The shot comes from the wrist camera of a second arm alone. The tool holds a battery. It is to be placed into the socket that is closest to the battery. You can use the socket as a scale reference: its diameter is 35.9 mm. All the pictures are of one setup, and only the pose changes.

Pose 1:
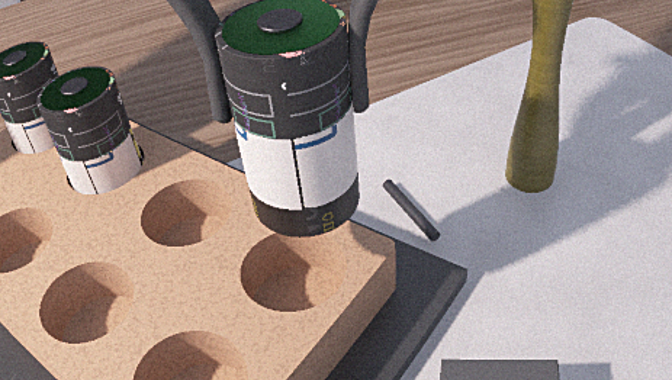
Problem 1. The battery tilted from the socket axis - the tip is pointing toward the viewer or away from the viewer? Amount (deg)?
0 deg
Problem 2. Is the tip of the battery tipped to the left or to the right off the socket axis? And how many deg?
0 deg

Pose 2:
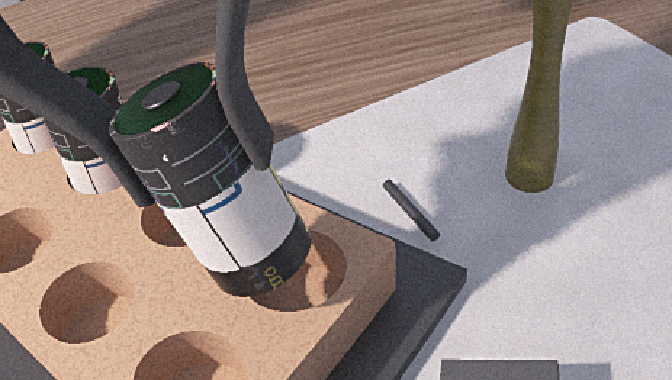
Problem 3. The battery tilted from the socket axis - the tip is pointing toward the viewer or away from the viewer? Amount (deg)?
8 deg toward
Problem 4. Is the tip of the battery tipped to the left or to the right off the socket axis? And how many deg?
15 deg right

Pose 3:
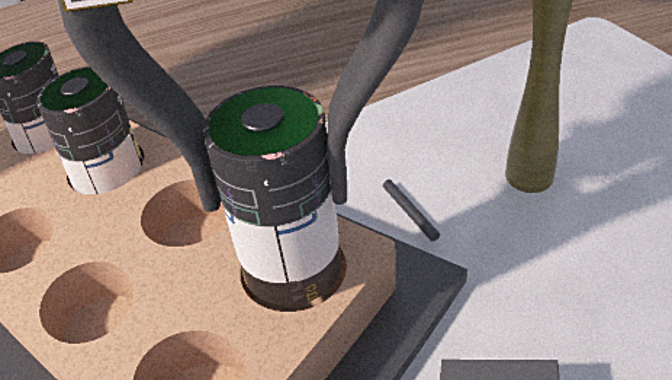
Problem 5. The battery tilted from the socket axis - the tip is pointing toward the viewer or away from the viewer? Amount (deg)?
0 deg
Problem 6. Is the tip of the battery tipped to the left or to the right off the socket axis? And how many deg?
0 deg

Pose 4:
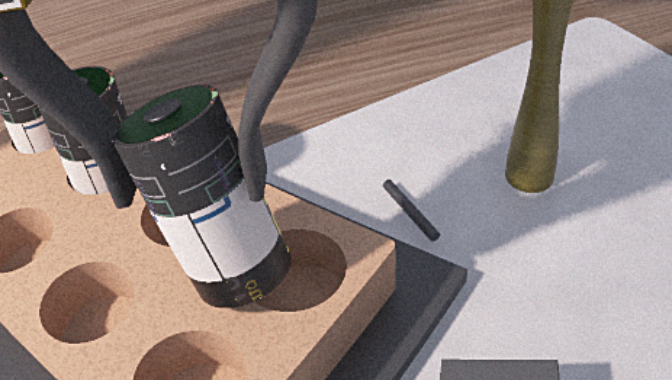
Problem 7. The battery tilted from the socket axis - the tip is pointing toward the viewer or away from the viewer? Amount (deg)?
12 deg toward
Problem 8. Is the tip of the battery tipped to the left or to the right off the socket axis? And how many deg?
10 deg right

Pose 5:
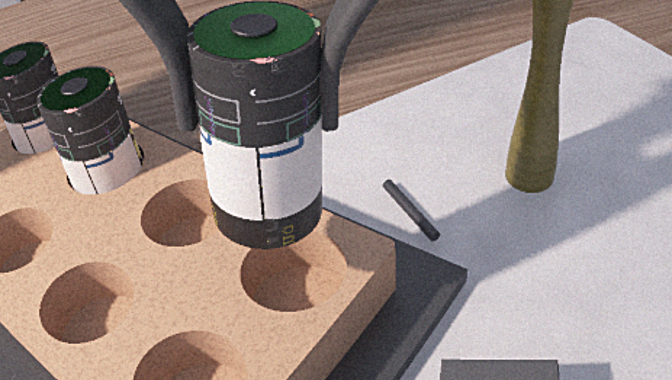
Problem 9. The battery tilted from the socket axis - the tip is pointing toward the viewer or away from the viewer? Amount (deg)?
0 deg
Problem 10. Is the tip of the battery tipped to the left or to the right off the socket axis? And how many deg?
5 deg left

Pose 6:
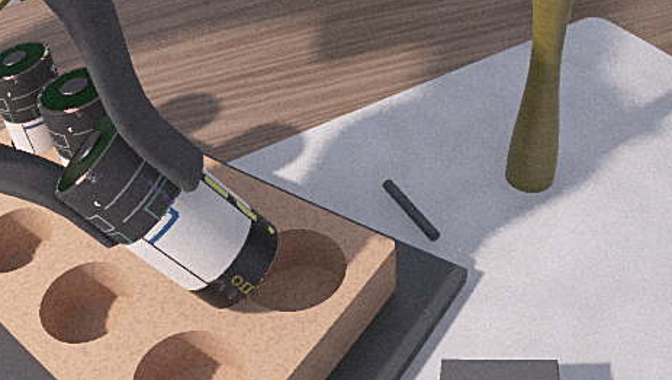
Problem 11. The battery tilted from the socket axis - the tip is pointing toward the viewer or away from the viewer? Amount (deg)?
11 deg toward
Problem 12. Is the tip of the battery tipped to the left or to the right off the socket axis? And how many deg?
33 deg right

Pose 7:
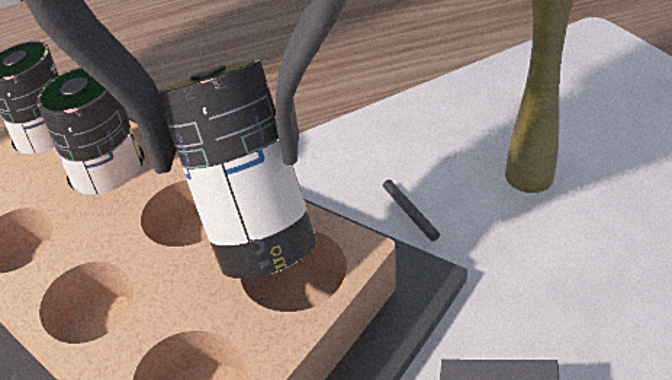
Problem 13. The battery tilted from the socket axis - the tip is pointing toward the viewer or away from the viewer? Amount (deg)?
26 deg toward
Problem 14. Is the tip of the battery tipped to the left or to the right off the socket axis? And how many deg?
6 deg right
